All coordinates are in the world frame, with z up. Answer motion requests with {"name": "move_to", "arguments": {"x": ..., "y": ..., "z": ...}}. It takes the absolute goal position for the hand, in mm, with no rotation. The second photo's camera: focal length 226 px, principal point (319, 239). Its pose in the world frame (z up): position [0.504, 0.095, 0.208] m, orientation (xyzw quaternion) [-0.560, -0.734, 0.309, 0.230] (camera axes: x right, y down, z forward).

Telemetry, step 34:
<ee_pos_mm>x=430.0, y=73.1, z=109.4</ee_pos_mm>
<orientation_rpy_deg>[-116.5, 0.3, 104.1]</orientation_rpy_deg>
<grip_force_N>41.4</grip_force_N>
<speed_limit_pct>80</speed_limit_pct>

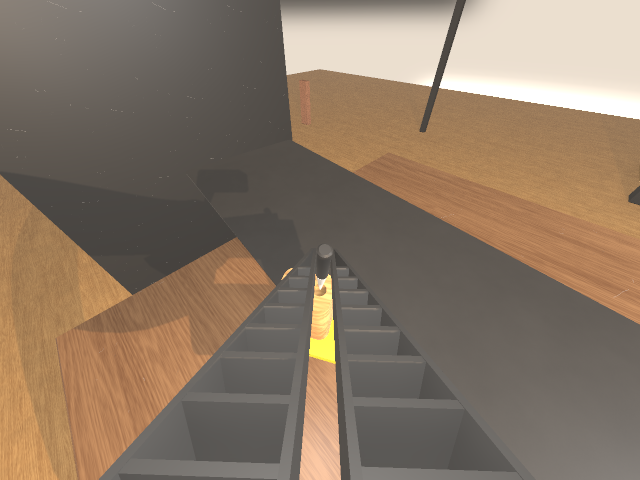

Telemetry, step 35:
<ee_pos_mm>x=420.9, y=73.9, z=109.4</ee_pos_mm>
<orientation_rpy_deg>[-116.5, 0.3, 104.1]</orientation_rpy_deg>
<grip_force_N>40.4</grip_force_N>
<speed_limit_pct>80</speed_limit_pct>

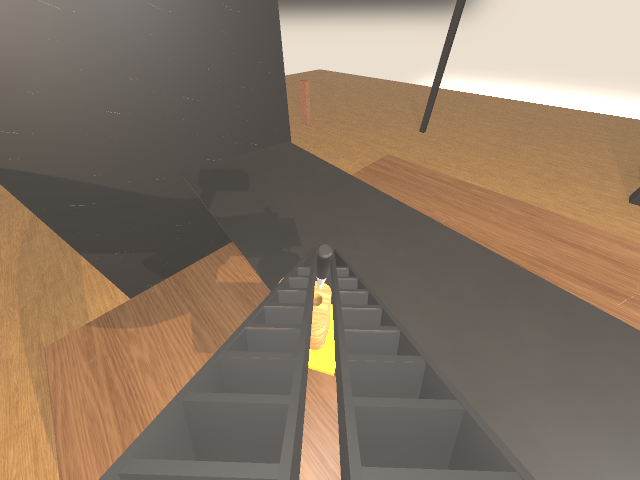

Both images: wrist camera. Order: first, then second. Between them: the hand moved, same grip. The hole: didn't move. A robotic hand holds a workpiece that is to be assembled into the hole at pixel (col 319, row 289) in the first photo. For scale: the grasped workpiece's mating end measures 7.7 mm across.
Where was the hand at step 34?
x=430.0, y=73.1, z=109.4
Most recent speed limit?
80%
